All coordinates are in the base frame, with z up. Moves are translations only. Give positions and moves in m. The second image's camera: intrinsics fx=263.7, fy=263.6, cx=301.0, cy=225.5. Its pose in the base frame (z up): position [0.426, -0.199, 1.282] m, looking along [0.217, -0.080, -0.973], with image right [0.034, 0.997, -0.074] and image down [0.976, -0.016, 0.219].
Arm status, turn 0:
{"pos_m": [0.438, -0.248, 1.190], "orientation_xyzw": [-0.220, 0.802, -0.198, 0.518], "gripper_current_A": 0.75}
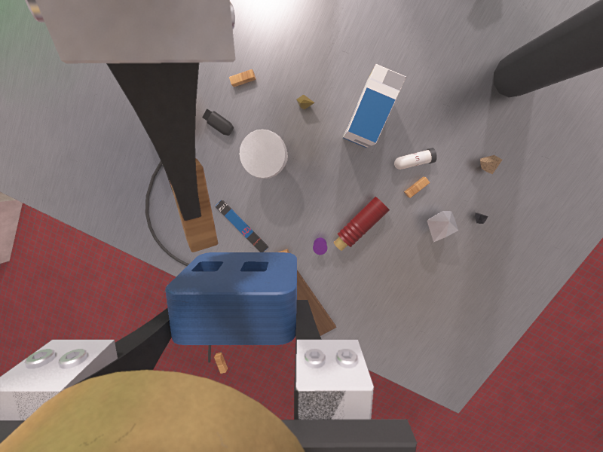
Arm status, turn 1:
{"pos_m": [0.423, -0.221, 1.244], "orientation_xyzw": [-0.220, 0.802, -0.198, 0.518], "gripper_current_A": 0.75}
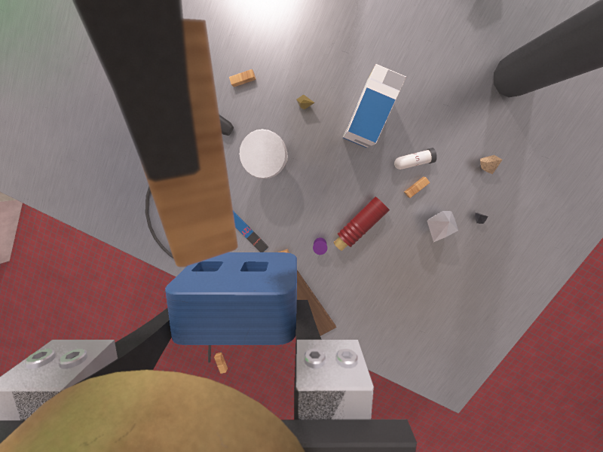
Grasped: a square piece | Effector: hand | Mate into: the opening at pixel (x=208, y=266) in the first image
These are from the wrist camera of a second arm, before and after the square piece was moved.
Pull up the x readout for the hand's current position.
0.423 m

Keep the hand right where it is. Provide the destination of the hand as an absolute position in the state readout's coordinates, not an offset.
[0.423, -0.221, 1.244]

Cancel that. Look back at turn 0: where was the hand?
[0.438, -0.248, 1.190]
